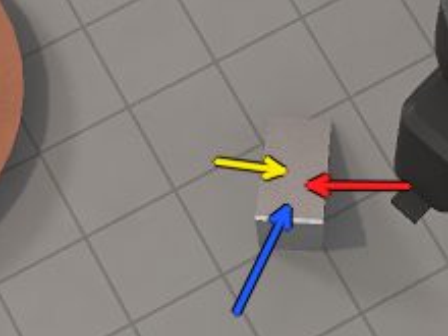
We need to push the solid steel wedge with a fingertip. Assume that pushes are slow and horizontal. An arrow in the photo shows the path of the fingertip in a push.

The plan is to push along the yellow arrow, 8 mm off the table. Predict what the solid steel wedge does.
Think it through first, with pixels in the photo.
The push goes from [217, 161] to [282, 170].
In the photo, it goes mostly right.
The center of mass is at [293, 193]. Projected to the push's height, it's at [293, 198].
The push's line passes above the center of mass.
Pushing right, above the center of mass, turns it clockwise.
Answer: It slides, and turns clockwise by about 35° (seen from above).
